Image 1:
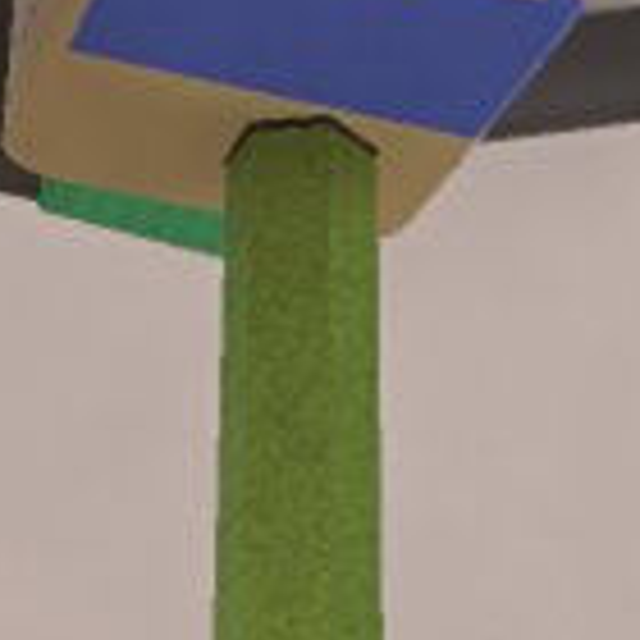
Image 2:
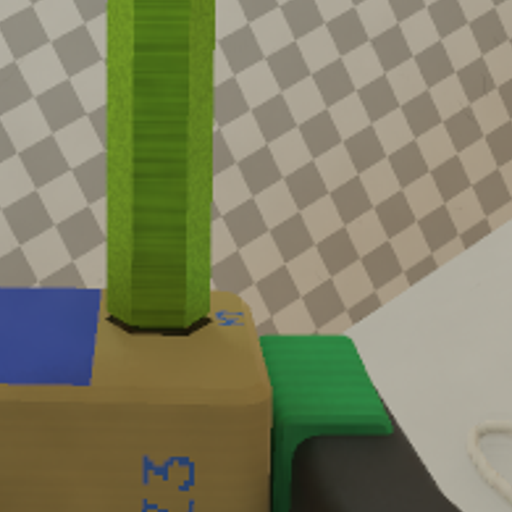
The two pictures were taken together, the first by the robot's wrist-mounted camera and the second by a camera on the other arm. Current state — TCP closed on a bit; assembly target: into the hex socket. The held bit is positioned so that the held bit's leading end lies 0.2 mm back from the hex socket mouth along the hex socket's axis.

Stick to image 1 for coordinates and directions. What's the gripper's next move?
It's lined up and straight, so slide it straight in.
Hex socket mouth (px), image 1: x=300, y=156
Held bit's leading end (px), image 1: x=301, y=158
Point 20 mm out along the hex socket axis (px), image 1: x=298, y=460
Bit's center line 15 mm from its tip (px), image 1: x=299, y=381
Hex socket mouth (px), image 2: x=159, y=319
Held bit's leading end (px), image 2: x=157, y=317
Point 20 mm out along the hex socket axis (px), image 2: x=162, y=94
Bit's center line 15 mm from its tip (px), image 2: x=159, y=150
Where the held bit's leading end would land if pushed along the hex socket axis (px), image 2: x=157, y=319
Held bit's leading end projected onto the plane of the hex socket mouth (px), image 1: x=301, y=155
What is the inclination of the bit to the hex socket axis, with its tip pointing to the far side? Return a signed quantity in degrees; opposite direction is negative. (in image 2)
0
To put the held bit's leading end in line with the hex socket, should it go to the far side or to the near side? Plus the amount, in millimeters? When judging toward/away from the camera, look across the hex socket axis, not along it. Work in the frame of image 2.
0.0 mm
